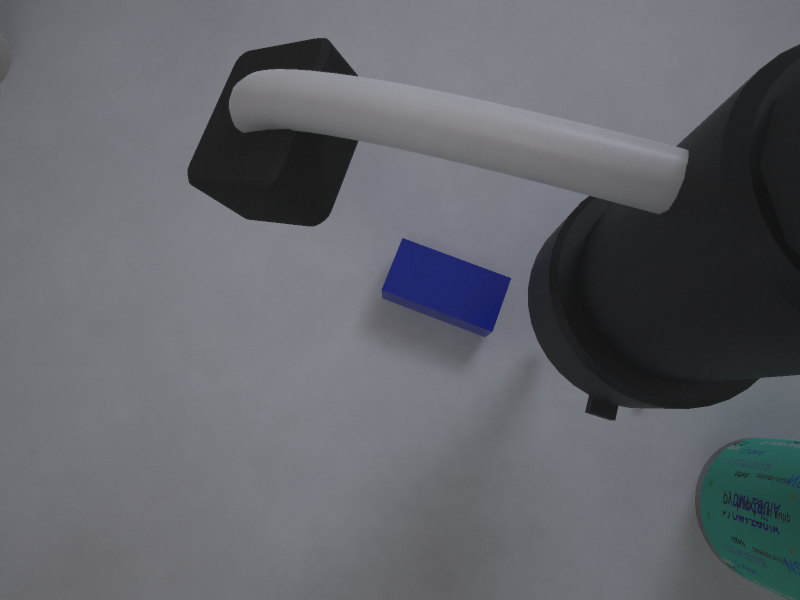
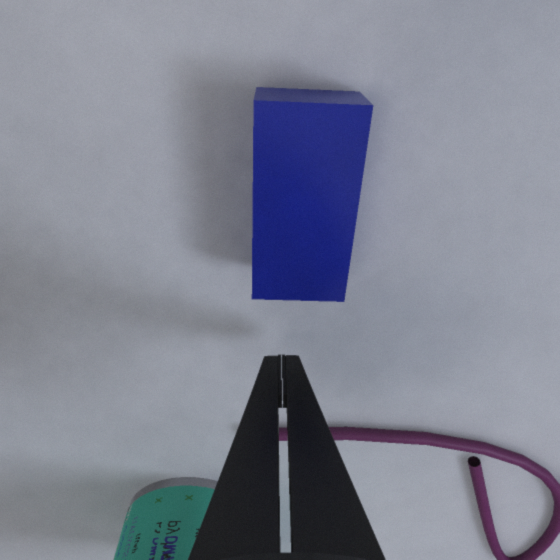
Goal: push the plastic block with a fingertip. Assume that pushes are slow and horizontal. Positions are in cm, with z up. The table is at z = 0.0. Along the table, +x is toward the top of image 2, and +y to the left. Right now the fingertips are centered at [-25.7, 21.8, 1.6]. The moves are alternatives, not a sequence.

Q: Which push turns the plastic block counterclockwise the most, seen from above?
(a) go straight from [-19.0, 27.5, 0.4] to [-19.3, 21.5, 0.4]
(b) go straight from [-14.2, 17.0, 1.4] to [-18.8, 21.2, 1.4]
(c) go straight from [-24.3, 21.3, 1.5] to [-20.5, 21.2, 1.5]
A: (b)

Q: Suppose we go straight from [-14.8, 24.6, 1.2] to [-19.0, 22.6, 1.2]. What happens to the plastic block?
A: It slides along with almost no turn.

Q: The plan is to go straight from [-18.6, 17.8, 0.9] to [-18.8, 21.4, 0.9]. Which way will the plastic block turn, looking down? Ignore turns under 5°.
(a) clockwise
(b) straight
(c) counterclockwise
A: c

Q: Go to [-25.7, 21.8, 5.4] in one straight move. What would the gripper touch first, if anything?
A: Nothing

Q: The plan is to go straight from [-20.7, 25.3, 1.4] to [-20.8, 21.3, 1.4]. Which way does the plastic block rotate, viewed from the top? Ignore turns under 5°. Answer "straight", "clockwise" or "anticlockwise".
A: anticlockwise

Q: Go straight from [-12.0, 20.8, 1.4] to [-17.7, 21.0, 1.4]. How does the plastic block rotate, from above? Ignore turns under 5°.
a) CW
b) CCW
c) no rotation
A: c

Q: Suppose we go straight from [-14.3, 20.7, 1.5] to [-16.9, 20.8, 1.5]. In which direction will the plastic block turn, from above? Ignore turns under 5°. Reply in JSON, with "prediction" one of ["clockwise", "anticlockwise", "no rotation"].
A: {"prediction": "no rotation"}

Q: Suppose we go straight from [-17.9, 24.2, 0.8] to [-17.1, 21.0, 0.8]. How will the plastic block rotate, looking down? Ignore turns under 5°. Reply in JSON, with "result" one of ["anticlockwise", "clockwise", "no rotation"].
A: {"result": "clockwise"}

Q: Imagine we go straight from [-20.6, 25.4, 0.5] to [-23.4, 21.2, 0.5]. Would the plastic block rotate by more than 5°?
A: Yes.

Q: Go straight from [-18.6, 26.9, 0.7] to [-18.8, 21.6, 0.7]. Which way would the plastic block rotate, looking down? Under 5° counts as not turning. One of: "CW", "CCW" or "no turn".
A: CW
